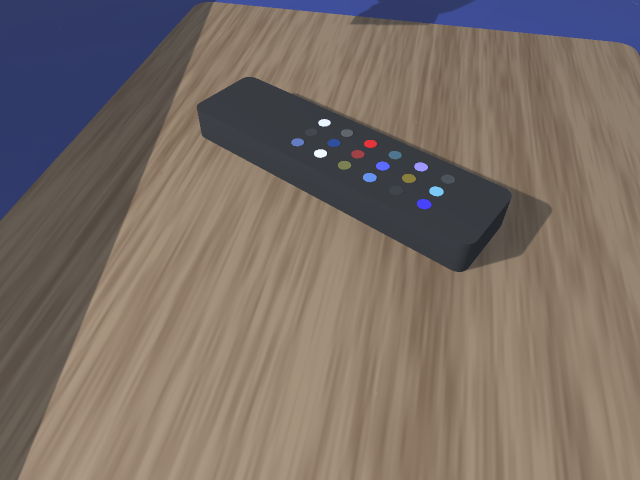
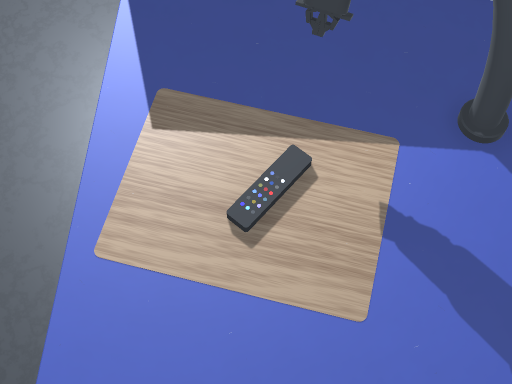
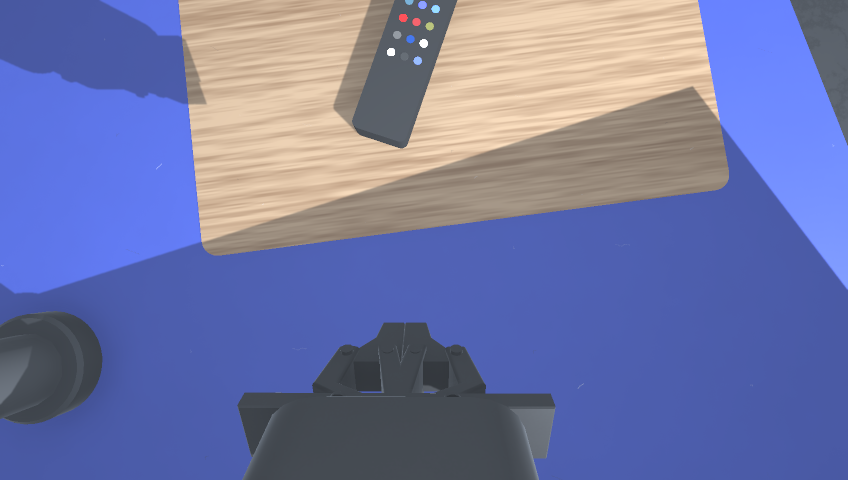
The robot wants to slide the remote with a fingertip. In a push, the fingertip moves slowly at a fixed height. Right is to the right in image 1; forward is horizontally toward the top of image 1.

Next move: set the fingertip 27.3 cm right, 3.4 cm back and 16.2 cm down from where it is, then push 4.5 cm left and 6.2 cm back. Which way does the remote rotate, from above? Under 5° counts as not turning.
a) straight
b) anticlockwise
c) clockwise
c
